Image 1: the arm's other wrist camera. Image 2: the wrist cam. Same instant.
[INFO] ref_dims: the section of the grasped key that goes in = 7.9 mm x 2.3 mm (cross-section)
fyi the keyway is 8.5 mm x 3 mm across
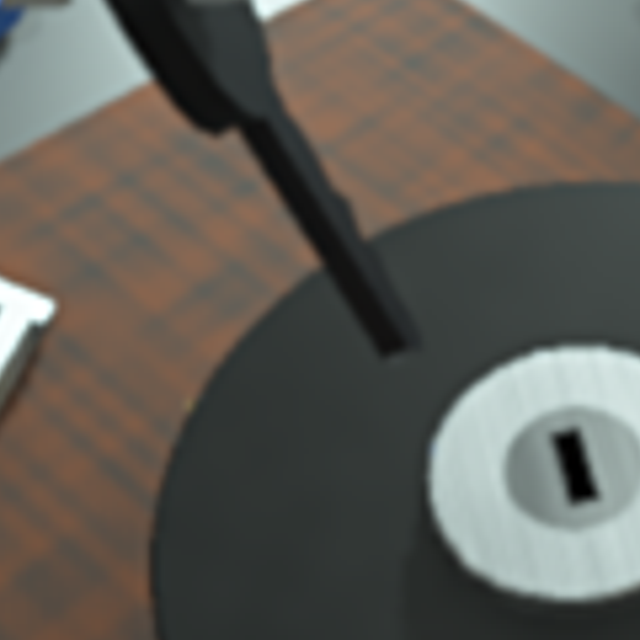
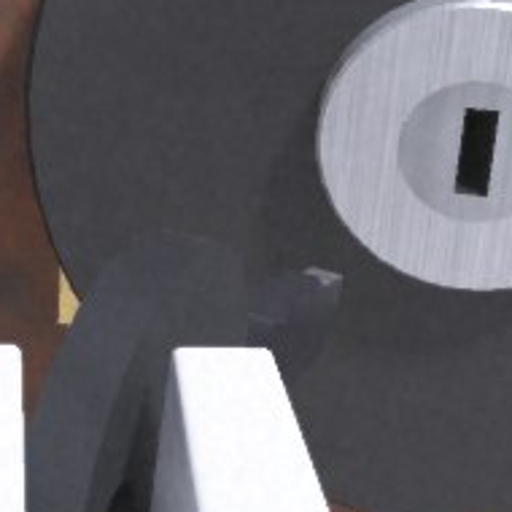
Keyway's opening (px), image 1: [574, 466]
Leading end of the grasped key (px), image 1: [408, 347]
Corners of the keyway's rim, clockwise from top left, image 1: [549, 434], [579, 426], [600, 499], [569, 507]
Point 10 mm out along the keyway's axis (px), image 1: [571, 408]
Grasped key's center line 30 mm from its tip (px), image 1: [226, 53]
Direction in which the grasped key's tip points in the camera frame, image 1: [0.49, 0.77, 0.42]
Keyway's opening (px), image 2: [476, 152]
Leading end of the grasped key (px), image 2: [324, 286]
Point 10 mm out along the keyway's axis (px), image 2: [487, 201]
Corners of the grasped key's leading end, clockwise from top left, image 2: [312, 267], [342, 275], [337, 306], [307, 297]
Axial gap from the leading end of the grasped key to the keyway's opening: 25.8 mm
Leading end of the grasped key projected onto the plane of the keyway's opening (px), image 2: [328, 146]
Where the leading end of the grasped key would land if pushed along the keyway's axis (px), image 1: [442, 507]

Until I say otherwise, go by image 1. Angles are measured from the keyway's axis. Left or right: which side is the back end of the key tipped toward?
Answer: Left

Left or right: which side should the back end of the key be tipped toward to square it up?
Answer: Right

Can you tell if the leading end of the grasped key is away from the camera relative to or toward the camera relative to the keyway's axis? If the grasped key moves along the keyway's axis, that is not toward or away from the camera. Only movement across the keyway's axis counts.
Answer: Toward

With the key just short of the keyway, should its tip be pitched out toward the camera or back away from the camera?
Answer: Back away from the camera

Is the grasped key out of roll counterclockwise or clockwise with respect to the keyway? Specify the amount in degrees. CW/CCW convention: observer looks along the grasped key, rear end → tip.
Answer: Clockwise, 2°

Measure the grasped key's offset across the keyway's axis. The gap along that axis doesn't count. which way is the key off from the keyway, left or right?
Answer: left

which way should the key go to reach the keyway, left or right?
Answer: right
